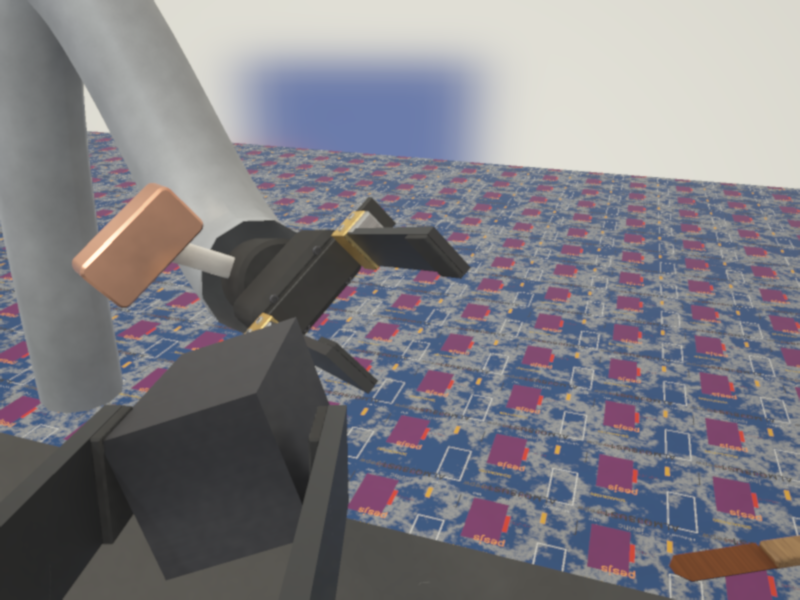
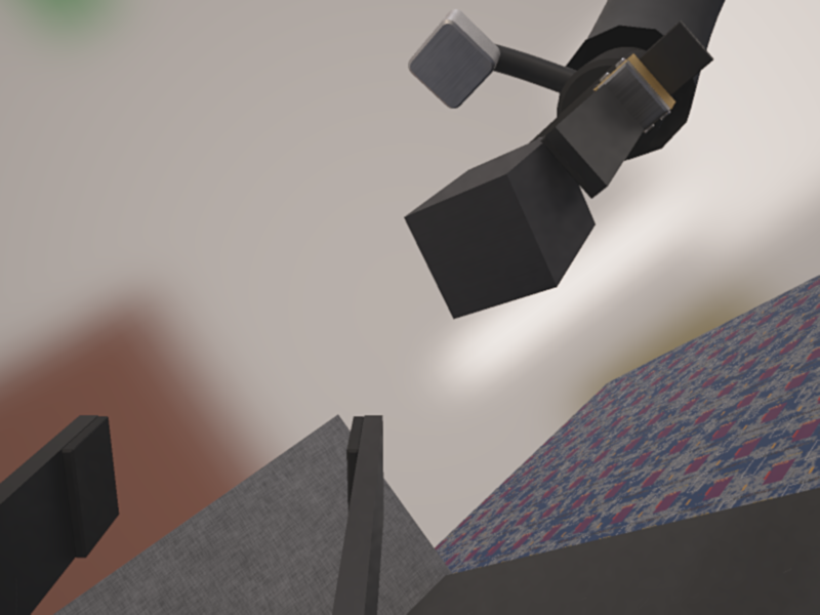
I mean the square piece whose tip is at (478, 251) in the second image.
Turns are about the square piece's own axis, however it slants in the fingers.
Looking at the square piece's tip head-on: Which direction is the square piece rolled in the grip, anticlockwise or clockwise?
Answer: clockwise
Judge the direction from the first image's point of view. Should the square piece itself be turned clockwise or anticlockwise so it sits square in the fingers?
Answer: clockwise
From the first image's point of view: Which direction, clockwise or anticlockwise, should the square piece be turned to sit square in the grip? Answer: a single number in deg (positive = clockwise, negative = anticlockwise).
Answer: 18
